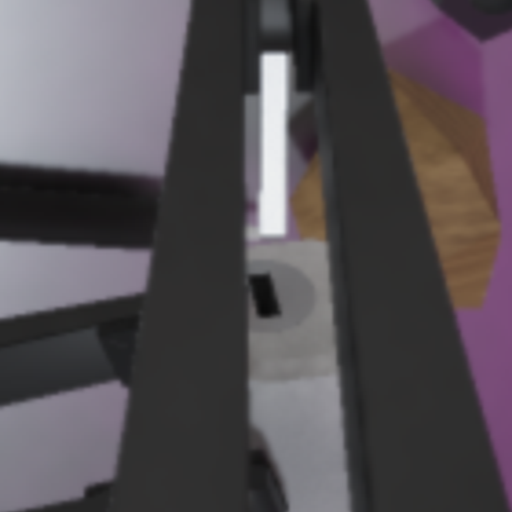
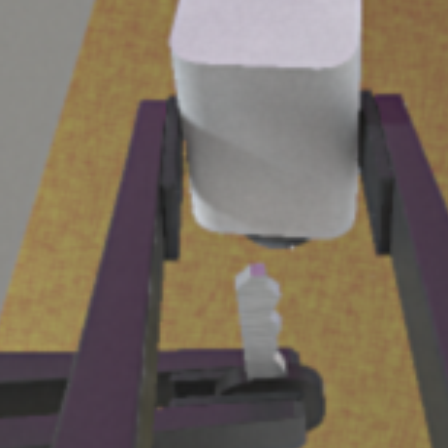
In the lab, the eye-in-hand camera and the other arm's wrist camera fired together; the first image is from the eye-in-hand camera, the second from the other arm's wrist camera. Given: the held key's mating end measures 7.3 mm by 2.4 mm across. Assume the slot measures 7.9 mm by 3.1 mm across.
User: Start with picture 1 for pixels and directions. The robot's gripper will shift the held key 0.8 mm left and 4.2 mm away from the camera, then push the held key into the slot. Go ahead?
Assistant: Not yet. Twist the held key 9° counterclockwise, as seen from its back end. Then make that move, and push it straight in.
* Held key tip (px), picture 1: [271, 232]
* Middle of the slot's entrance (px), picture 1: [264, 295]
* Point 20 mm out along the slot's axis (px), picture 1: [265, 172]
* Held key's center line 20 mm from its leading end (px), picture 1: [272, 97]
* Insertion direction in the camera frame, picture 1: [0.01, 0.87, 0.49]
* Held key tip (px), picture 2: [257, 270]
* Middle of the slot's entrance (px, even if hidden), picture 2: [281, 213]
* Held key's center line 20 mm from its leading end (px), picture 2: [264, 341]
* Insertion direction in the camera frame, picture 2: [-0.07, -0.70, -0.71]
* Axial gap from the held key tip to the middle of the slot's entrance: 14.2 mm
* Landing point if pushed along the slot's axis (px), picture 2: [252, 212]
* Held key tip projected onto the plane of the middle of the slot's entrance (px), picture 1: [270, 319]
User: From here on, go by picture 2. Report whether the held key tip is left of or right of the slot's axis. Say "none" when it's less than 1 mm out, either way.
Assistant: Left
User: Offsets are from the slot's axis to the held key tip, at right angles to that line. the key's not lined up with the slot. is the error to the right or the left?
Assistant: to the left
